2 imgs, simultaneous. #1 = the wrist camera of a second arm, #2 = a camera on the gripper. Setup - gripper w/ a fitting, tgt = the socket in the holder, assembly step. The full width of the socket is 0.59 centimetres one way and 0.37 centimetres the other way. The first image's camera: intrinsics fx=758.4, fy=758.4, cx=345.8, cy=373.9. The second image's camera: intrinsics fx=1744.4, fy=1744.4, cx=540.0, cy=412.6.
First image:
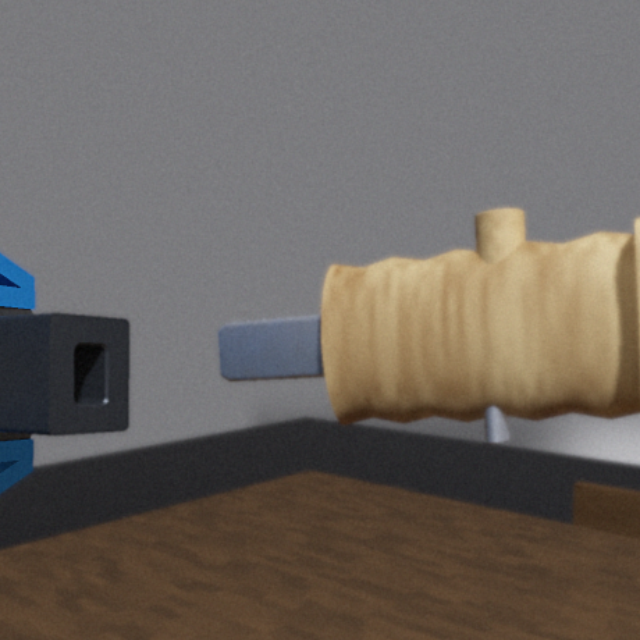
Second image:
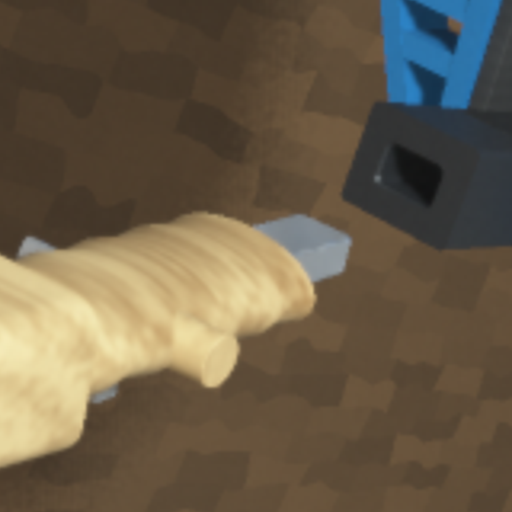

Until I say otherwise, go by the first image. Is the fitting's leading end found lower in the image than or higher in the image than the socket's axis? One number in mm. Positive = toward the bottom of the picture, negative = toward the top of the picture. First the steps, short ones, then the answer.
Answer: Tip at [227, 352], socket at [91, 374]
Gap along the axis ≈ 13.4 mm
Pushed straight in, it lands at [131, 354]
Its miss has a component of 20.3 px toward the top of the picture
Scale that way ≈ 9.79 px/mm
Offset = 20.3 / 9.79 = 2.1 mm
Answer: -2.1
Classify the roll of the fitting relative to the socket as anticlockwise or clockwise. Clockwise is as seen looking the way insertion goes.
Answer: Anticlockwise
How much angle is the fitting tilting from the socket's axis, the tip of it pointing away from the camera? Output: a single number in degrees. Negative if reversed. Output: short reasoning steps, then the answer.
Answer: Tip at [227, 352]
30 mm back along its center line: [547, 330]
If it were straight, that would be at [533, 348]
The difference has a component of 17.6 px further from the camera
At about 4.4 px/mm, that's 17.6 / 4.4 = 4.0 mm
Its tail end leans asin(4.0 / 30) = 8° that way, so its tip points nearer to the camera
Answer: -8
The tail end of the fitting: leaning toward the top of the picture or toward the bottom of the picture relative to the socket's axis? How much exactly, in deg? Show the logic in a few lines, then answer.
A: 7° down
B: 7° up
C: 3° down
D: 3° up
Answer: Tip at [227, 352]
30 mm back along its center line: [547, 330]
If it were straight, that would be at [533, 348]
The difference has a component of 20.0 px toward the top of the picture
At about 13.18 px/mm, that's 20.0 / 13.18 = 1.5 mm
Its tail end leans asin(1.5 / 30) = 3° that way, so its tip points toward the bottom of the picture
Answer: D
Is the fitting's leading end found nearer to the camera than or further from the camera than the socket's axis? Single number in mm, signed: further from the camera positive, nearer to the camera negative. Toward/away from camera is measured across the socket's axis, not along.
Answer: 5.1
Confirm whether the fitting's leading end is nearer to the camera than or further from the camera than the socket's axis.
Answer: Further
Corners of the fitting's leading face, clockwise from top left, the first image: [217, 328], [234, 328], [237, 376], [220, 377]
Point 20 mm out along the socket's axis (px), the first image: [245, 376]
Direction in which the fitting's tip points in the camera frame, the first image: [-0.90, 0.05, 0.43]
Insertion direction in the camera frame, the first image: [-0.84, -0.01, 0.55]
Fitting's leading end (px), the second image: [324, 242]
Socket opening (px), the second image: [408, 175]
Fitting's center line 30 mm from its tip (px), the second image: [77, 316]
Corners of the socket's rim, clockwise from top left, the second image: [389, 142], [442, 169], [428, 208], [375, 181]
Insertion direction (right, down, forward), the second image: [0.45, -0.11, 0.89]
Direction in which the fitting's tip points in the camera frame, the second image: [0.45, -0.25, 0.86]
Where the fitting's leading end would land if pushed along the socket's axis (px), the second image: [408, 238]
